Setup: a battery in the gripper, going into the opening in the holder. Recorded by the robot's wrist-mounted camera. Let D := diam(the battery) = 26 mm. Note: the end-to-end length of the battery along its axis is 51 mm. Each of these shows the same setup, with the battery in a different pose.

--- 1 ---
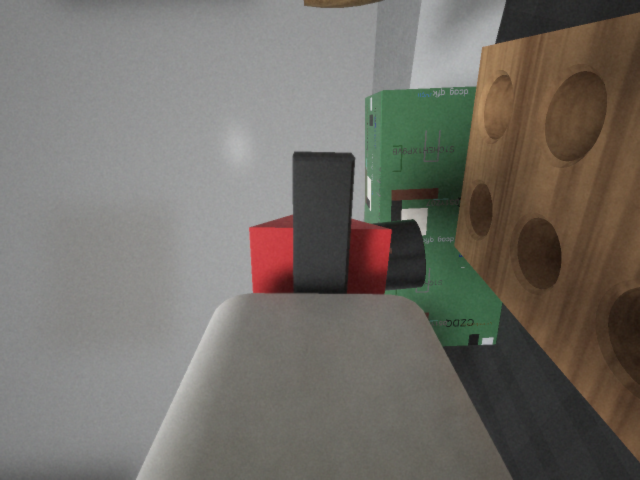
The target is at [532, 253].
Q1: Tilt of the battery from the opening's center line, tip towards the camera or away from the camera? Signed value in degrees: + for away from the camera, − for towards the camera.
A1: -2
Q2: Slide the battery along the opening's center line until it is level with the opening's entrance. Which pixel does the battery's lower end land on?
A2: [528, 248]
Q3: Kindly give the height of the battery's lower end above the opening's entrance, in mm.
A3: 43 mm

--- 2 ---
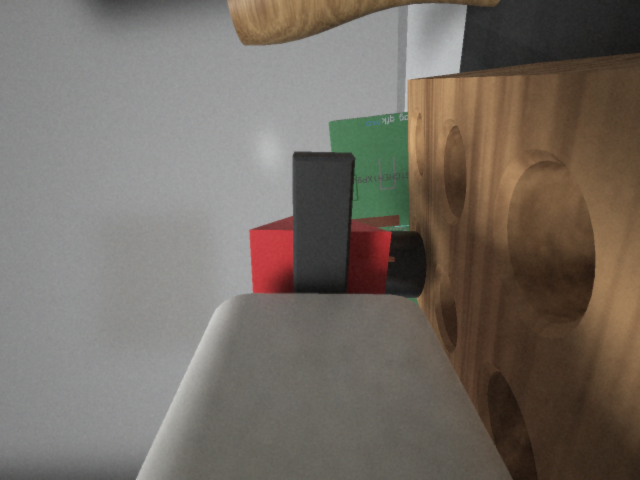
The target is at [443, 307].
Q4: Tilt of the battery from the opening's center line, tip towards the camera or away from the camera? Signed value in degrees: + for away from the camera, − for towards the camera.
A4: 8
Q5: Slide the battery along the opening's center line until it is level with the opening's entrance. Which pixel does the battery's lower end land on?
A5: [432, 263]
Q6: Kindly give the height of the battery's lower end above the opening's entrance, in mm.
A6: 6 mm

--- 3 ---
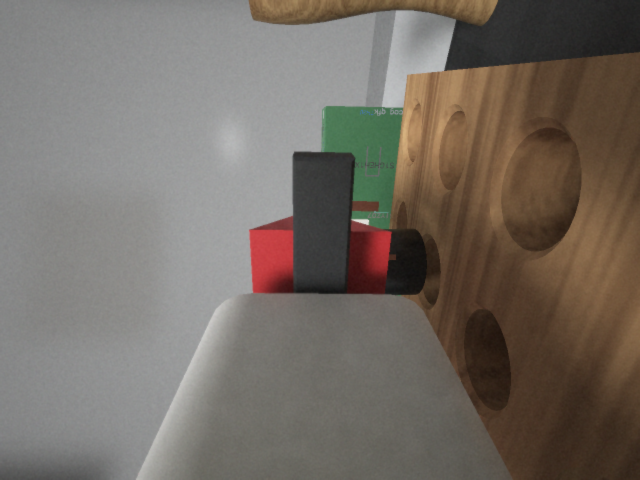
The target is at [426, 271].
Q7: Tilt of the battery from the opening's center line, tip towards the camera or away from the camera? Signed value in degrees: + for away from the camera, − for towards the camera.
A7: 3
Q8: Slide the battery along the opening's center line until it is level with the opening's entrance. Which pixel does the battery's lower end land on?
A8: [429, 261]
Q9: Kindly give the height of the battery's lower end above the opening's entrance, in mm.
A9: 6 mm

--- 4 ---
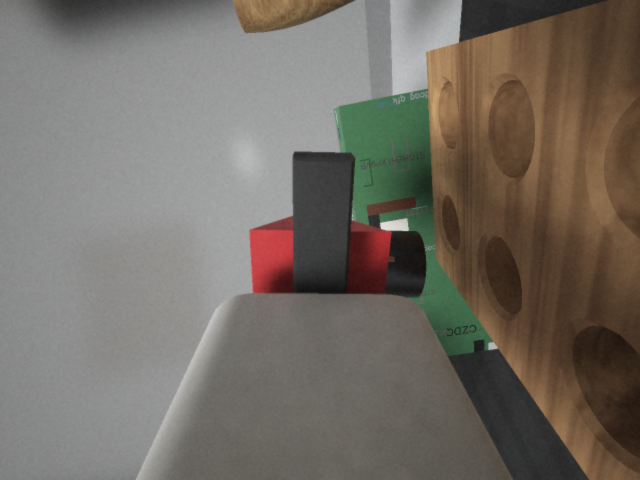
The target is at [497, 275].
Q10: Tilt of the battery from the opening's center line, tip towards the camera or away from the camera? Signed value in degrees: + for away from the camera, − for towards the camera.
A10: 7
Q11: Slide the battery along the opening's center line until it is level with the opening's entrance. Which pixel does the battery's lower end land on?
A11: [476, 254]
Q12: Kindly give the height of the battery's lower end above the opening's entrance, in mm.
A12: 23 mm

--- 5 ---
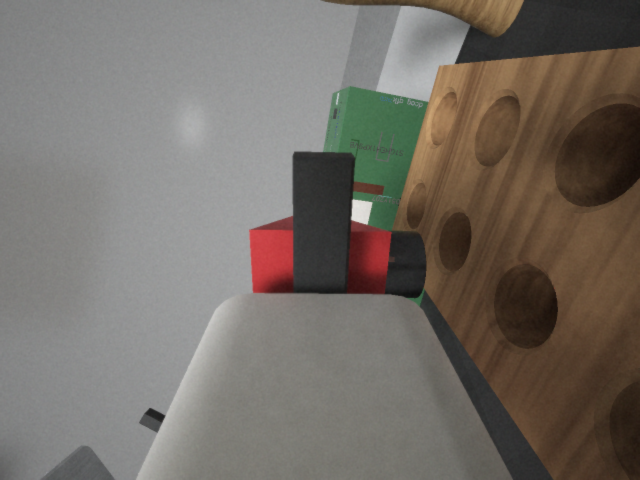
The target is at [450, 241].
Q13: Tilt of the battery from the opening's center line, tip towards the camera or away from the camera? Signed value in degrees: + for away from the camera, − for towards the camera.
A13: -8
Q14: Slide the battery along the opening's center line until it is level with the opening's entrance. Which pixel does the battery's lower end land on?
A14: [468, 270]
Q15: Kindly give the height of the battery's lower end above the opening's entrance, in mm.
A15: 23 mm

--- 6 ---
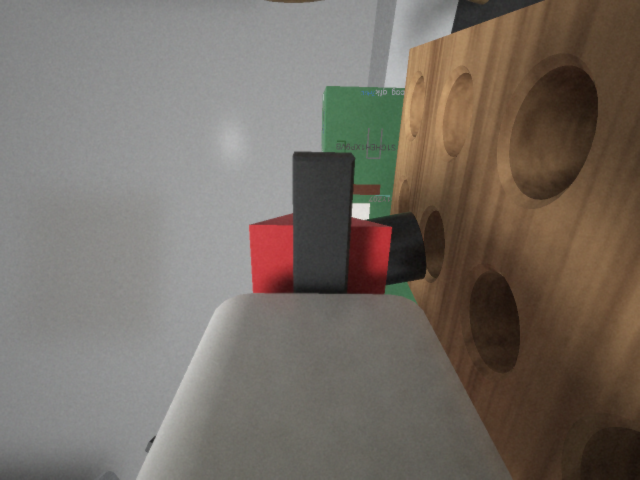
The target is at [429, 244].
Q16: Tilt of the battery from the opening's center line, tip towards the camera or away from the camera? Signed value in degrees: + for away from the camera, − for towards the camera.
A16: -5
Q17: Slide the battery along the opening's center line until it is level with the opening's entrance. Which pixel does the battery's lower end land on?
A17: [434, 245]
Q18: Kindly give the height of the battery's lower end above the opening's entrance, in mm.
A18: 7 mm

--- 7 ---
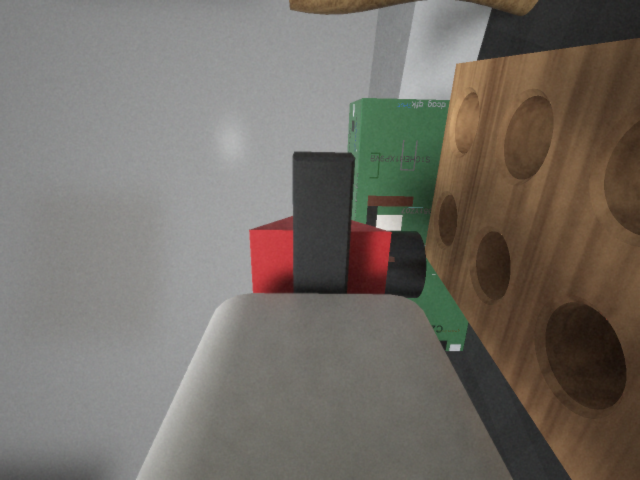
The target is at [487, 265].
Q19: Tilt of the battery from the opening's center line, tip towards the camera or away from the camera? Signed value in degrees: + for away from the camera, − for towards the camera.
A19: 0
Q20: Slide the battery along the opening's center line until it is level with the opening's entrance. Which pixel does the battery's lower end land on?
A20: [487, 265]
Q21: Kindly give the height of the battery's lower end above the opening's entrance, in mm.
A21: 28 mm

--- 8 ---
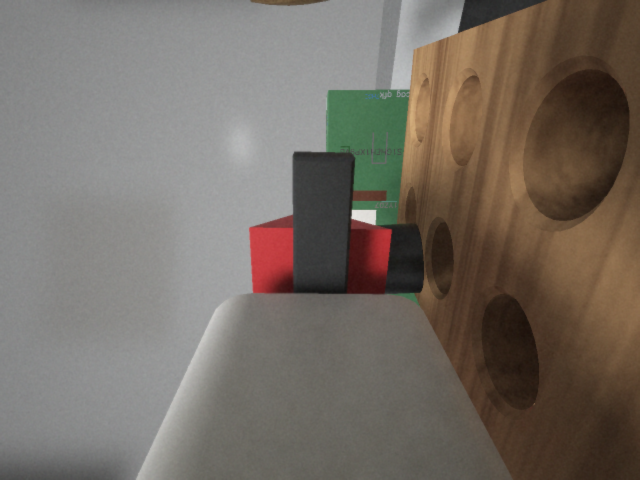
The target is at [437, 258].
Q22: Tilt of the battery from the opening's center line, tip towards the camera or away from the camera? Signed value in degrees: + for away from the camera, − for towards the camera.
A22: -7
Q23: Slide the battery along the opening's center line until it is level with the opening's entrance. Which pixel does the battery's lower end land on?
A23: [437, 257]
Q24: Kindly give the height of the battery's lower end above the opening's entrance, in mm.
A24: 7 mm
